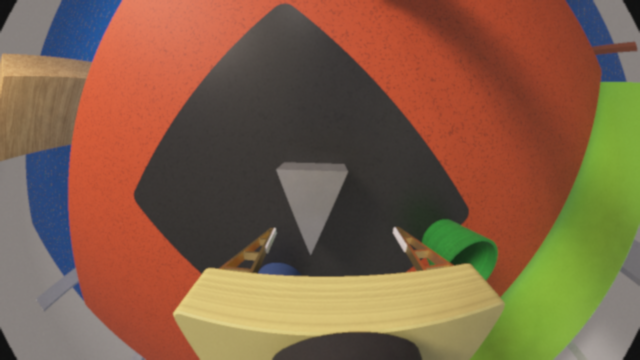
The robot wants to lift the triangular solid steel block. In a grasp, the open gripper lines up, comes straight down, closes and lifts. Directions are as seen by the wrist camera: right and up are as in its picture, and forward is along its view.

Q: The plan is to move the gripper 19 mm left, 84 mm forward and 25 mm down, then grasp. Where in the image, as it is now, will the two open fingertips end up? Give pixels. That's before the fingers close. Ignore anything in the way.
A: (275, 234) and (354, 235)

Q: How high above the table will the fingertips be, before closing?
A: 14 mm

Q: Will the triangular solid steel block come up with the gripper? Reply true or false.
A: false

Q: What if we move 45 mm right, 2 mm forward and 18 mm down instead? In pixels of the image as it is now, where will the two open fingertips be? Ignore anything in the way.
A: (330, 251) and (436, 245)

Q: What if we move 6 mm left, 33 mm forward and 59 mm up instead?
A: (276, 161) and (377, 161)

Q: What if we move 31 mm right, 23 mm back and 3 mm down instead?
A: (313, 243) and (438, 237)

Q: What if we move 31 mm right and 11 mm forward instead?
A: (313, 228) and (420, 225)
